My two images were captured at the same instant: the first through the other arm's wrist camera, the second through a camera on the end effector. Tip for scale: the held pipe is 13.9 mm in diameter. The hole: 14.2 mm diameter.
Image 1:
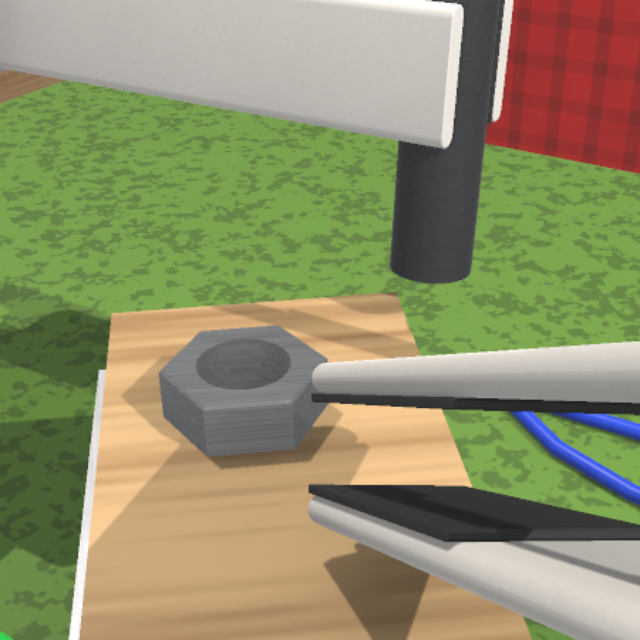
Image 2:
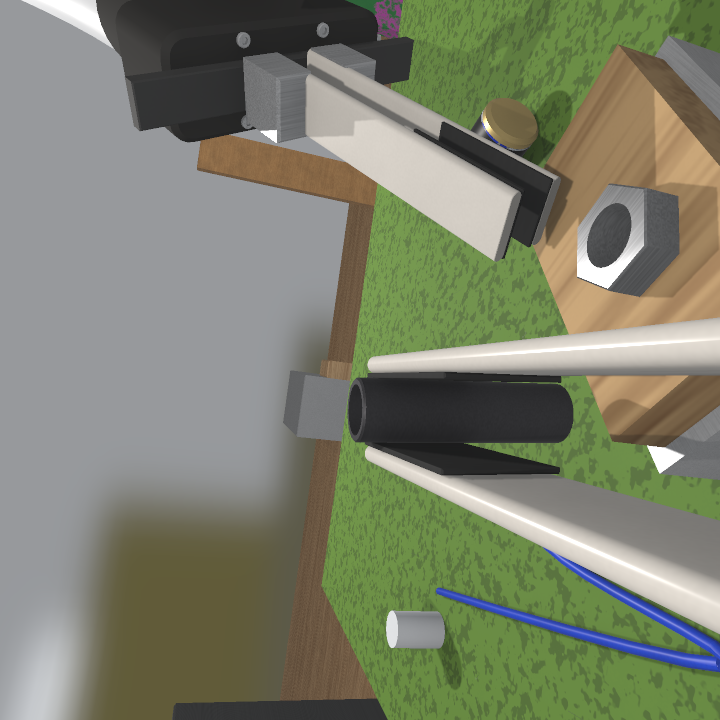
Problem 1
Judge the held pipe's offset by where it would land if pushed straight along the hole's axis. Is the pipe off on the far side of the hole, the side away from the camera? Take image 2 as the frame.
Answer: Yes

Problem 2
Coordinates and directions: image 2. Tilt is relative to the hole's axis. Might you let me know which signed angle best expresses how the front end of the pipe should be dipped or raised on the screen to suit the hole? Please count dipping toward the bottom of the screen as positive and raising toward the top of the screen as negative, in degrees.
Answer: +5.4°

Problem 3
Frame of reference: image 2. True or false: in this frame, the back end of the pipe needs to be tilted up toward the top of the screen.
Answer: True

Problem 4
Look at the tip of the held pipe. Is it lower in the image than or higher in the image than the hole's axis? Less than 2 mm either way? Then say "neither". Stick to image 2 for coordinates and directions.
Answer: Lower

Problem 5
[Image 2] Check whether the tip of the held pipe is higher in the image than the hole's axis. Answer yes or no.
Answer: No
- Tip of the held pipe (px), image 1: (430, 267)
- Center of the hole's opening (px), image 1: (243, 363)
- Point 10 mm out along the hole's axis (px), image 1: (239, 304)
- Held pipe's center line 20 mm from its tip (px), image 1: (440, 153)
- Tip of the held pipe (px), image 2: (555, 413)
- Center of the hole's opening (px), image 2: (607, 235)
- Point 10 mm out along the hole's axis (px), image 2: (569, 226)
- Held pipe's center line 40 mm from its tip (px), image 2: (394, 410)
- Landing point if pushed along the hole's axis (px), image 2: (558, 413)
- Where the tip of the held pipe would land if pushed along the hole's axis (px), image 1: (430, 272)
